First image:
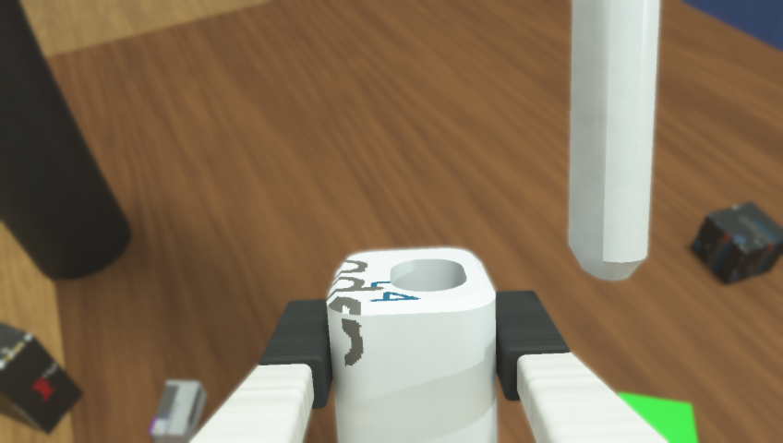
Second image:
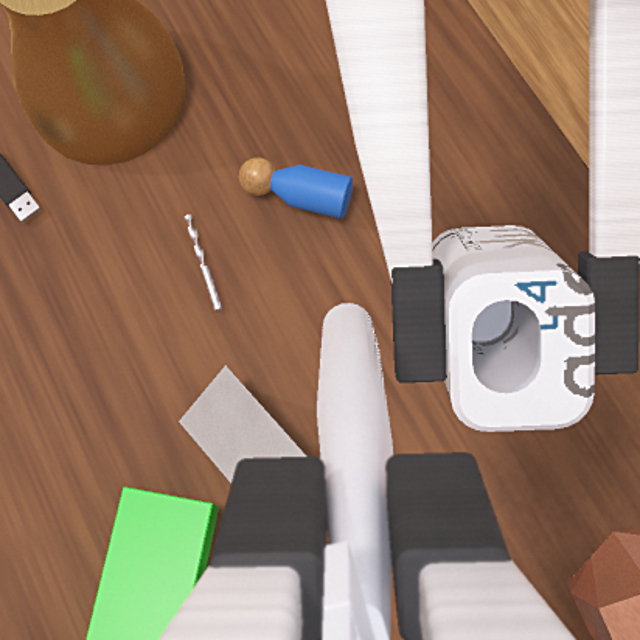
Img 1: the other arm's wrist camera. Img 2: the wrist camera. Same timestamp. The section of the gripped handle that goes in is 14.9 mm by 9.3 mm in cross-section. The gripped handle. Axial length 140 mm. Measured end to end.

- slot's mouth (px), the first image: [427, 273]
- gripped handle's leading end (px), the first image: [605, 271]
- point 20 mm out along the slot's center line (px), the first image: [423, 159]
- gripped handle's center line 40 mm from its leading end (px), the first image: [613, 19]
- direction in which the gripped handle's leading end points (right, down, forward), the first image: [0.06, 0.97, 0.24]
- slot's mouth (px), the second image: [506, 347]
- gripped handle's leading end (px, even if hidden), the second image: [351, 335]
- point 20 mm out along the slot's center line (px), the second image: [525, 381]
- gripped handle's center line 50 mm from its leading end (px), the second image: [354, 428]
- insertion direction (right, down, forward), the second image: [0.05, -0.24, 0.97]
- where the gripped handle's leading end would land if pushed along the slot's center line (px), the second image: [351, 335]
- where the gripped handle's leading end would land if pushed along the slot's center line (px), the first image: [605, 272]
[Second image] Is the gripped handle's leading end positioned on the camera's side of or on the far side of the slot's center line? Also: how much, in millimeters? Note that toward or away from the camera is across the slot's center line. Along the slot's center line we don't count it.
camera's side, 10.5 mm
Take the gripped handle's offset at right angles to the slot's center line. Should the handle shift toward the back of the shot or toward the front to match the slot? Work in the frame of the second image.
Toward the back
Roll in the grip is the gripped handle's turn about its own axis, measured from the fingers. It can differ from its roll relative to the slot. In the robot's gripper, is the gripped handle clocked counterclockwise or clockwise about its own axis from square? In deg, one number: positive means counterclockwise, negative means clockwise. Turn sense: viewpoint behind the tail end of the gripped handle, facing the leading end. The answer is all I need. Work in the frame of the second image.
12
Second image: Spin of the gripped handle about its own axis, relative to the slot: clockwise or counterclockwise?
counterclockwise
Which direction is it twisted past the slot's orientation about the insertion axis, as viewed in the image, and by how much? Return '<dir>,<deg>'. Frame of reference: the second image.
counterclockwise,12
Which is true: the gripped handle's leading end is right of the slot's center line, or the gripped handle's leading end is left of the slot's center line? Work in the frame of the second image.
left
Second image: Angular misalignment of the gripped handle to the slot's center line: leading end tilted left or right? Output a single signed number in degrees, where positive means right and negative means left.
-1
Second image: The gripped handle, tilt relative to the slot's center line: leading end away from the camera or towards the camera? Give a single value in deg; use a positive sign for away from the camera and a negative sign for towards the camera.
1
